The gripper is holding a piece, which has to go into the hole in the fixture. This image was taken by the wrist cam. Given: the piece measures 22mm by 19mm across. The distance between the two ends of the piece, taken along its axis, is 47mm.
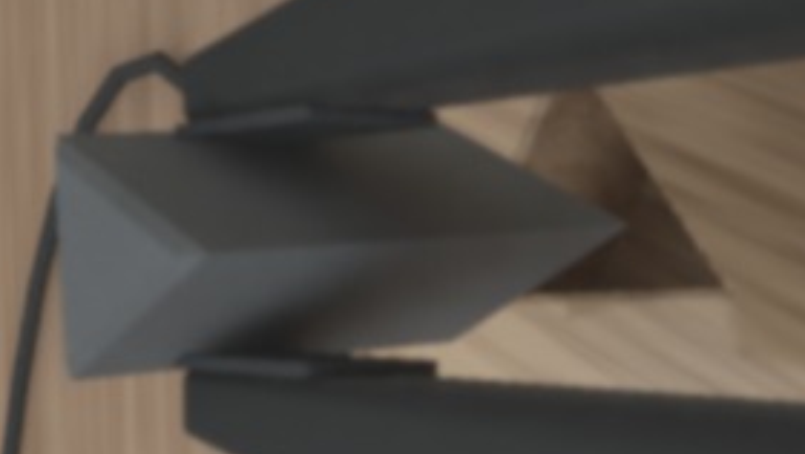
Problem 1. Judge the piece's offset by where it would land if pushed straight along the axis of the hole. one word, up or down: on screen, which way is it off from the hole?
down

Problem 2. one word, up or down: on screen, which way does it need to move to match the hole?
up

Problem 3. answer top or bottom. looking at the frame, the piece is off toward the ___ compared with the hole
bottom

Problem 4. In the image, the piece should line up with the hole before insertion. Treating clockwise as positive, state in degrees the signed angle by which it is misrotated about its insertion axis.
-27.8°

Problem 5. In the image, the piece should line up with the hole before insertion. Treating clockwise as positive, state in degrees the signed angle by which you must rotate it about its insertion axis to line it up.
+27.8°

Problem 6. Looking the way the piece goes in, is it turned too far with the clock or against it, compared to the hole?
Against it

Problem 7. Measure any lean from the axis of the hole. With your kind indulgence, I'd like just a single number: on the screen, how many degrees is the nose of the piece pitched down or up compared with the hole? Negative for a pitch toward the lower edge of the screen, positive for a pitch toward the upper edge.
+2.4°

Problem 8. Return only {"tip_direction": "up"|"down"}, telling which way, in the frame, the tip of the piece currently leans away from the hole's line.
{"tip_direction": "up"}

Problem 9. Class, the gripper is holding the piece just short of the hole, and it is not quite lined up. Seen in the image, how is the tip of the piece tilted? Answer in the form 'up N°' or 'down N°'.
up 2.4°
